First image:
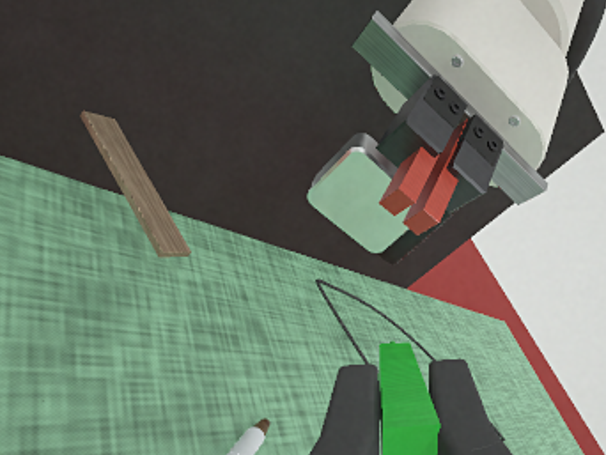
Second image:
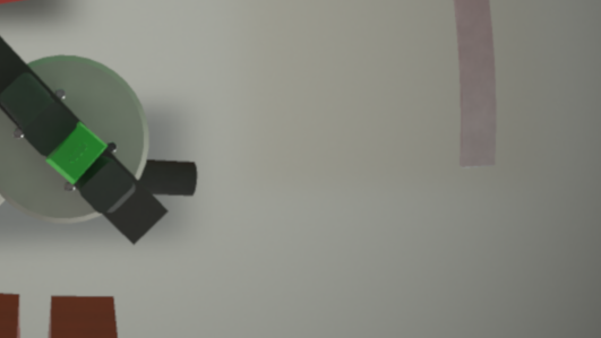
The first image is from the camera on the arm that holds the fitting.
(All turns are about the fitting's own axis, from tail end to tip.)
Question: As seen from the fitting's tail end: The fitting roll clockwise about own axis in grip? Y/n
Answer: Yes
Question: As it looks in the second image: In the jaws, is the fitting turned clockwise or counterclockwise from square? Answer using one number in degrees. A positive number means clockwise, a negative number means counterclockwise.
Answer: -4.7
